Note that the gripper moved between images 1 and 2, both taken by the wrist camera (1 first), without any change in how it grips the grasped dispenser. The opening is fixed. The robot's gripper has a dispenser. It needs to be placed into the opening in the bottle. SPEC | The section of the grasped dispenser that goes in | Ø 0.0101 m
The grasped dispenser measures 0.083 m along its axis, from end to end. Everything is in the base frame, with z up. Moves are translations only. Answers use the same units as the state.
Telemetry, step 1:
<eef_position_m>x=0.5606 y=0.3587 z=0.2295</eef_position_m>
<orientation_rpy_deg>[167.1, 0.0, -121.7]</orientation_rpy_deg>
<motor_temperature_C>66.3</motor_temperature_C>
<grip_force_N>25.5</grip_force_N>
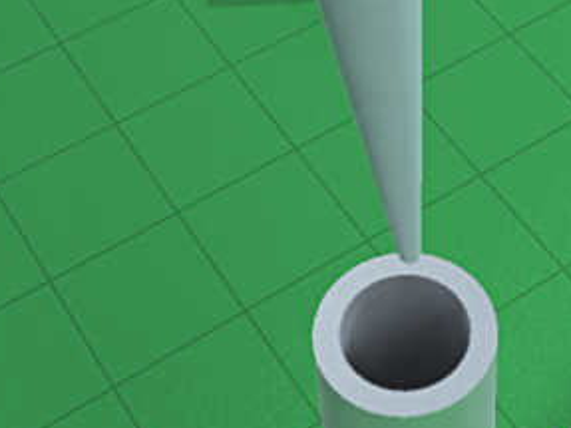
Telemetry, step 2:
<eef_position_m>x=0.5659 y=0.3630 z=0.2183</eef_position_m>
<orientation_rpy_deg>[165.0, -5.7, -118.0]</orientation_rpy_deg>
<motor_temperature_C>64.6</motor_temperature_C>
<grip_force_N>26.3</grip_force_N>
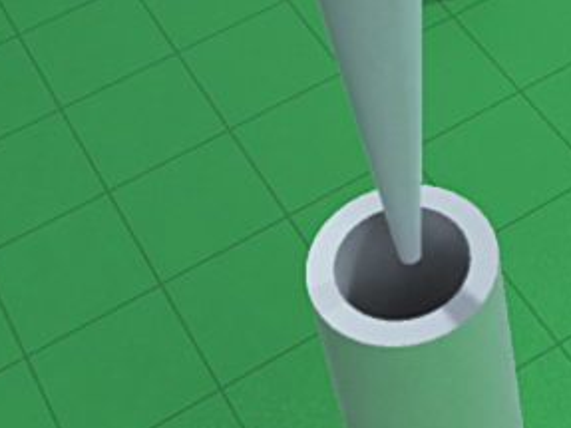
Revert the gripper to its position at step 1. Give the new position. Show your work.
Now at x=0.5659 y=0.3630 z=0.2183
Move by x=-0.0053 y=-0.0043 z=0.0112
x: 0.5659 - 0.0053 = 0.5606
y: 0.3630 - 0.0043 = 0.3587
z: 0.2183 + 0.0112 = 0.2295
=> x=0.5606 y=0.3587 z=0.2295

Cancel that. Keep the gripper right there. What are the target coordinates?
x=0.5659 y=0.3630 z=0.2183
